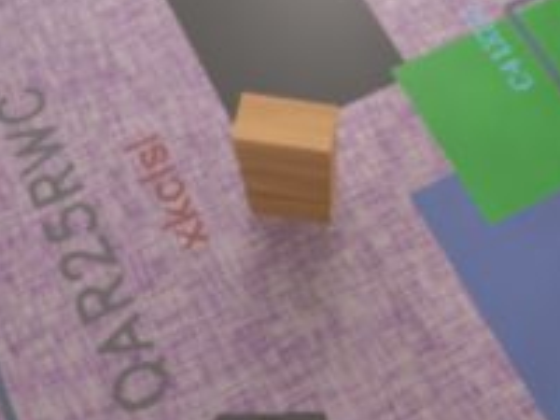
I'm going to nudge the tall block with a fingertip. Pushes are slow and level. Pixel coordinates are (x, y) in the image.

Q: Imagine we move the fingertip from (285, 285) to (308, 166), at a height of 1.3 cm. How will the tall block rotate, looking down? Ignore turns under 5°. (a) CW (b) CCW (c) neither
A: b
